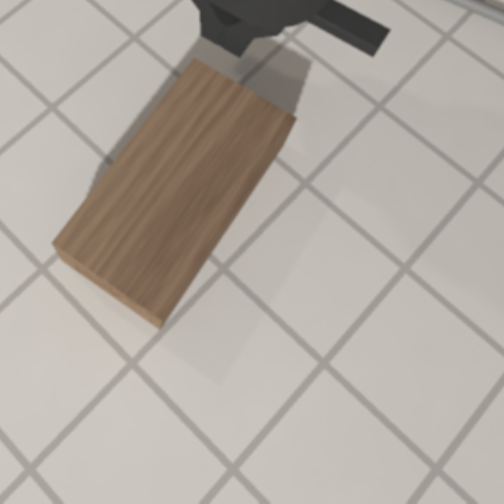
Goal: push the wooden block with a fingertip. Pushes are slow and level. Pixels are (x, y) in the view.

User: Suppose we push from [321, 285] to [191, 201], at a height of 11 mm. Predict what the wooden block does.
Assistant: It slides along with almost no turn.
